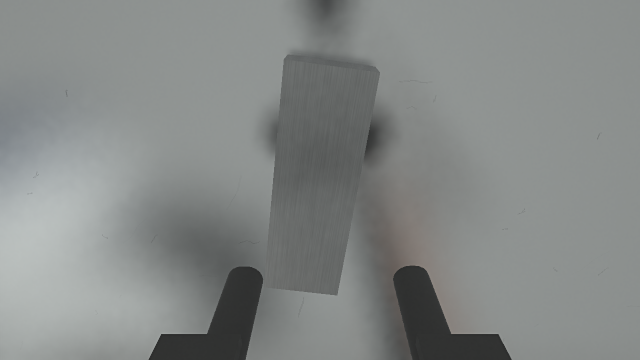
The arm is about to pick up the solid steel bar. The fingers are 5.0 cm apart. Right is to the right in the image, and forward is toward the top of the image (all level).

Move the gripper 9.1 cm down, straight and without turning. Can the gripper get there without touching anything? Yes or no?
No

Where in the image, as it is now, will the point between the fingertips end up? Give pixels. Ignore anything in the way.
(327, 180)

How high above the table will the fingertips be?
-2.1 cm
